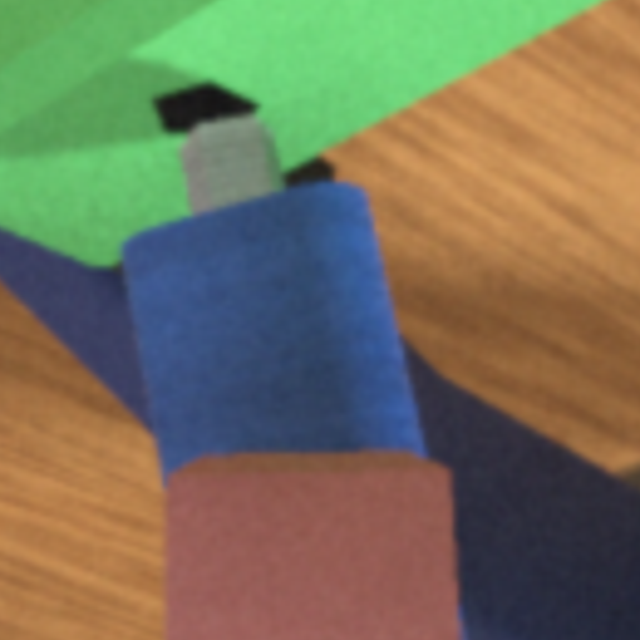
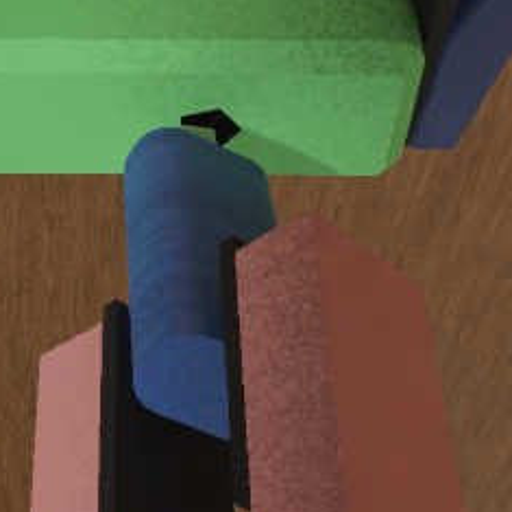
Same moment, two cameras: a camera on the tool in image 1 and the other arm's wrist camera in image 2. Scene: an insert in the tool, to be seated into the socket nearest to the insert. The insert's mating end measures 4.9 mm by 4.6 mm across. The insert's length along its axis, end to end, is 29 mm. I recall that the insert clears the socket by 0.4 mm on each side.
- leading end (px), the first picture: (226, 132)
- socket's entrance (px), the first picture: (204, 111)
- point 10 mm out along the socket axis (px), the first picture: (204, 286)
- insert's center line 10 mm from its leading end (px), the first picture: (265, 324)
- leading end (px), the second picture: (191, 145)
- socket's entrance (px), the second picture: (208, 129)
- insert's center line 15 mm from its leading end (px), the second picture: (206, 256)
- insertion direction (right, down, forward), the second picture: [0.00, -0.72, 0.70]
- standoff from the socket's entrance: 1.9 mm
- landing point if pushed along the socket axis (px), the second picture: (191, 129)
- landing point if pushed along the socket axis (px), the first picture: (225, 100)
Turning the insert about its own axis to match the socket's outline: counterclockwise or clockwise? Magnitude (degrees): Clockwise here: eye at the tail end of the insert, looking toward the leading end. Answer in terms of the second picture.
29° counterclockwise
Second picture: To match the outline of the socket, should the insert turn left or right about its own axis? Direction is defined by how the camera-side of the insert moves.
left
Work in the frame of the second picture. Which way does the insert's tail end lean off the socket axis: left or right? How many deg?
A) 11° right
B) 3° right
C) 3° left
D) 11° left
B
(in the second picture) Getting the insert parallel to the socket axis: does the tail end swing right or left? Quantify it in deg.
3° left
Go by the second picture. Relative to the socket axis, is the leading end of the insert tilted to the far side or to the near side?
far side
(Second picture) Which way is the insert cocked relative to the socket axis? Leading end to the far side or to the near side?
far side
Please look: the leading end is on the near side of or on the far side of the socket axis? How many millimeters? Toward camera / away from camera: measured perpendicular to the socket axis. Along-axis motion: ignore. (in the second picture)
0.2 mm to the near side
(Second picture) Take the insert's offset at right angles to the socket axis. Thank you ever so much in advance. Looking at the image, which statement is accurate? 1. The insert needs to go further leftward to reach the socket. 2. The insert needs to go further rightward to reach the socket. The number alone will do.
2
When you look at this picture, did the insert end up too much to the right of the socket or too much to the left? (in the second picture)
left
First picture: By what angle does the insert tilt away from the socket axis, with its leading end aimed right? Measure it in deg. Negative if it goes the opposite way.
-11
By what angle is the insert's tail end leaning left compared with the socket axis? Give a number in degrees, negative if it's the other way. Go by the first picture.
-11
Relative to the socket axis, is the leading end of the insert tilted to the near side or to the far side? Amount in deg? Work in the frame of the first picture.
13° to the near side
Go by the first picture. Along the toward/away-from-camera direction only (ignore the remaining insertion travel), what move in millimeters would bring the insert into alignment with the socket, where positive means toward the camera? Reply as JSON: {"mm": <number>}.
{"mm": -1.0}
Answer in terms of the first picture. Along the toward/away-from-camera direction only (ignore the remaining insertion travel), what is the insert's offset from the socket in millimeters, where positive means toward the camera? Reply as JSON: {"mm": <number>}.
{"mm": 1.0}
